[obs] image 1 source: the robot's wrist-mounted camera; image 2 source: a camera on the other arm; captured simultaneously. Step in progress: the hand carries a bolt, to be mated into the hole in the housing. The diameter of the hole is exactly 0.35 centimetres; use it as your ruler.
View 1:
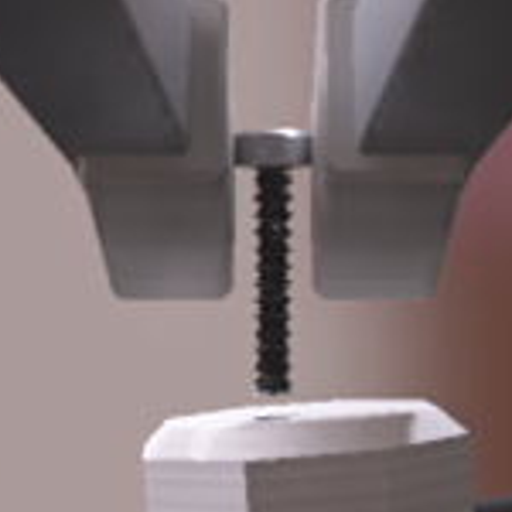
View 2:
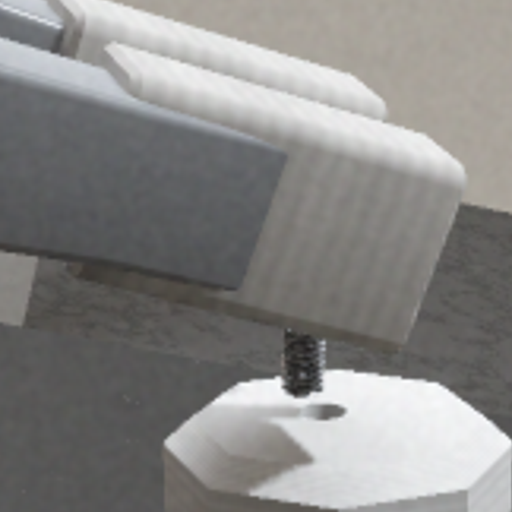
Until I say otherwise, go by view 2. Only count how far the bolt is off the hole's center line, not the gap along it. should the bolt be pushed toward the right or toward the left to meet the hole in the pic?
toward the right

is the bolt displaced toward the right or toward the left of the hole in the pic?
toward the left

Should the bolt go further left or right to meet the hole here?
right
